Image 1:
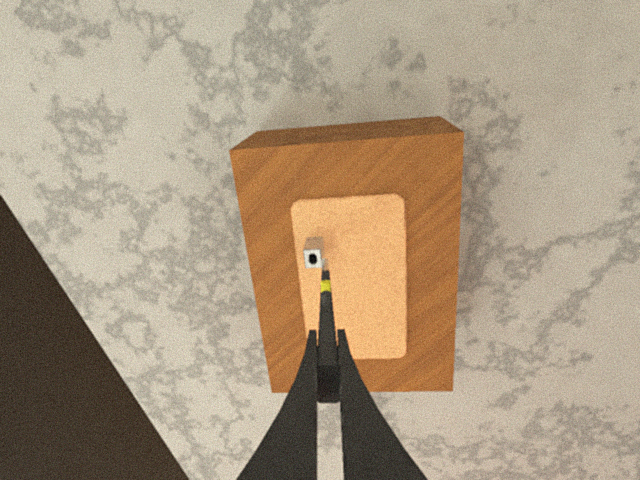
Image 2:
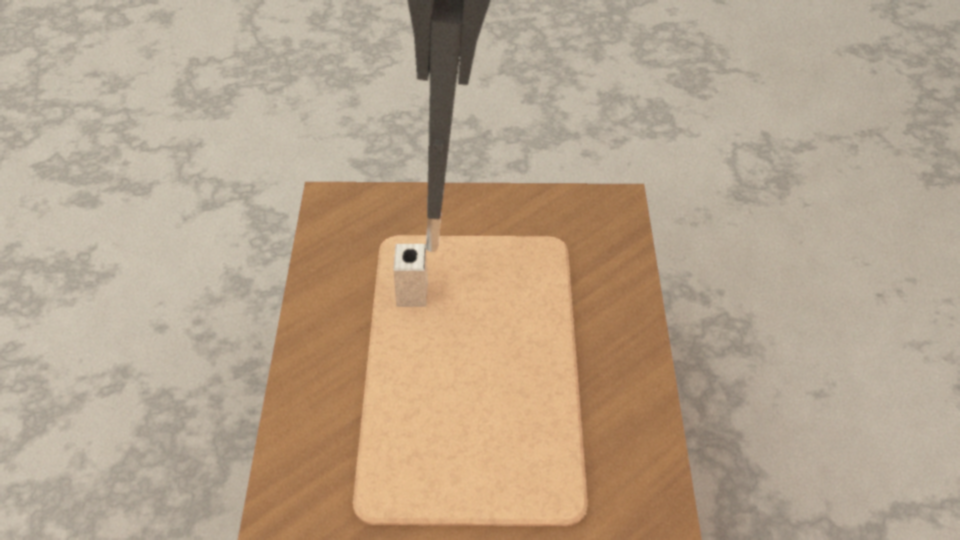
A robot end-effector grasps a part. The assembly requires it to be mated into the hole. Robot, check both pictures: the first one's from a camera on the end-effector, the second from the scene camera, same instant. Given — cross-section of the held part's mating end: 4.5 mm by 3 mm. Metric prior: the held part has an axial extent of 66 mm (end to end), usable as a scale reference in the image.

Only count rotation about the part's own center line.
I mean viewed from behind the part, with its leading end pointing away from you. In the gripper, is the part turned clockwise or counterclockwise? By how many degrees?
0°

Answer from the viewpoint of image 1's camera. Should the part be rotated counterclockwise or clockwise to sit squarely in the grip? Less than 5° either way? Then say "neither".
neither

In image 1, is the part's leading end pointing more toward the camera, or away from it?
Away

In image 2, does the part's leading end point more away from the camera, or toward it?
Away
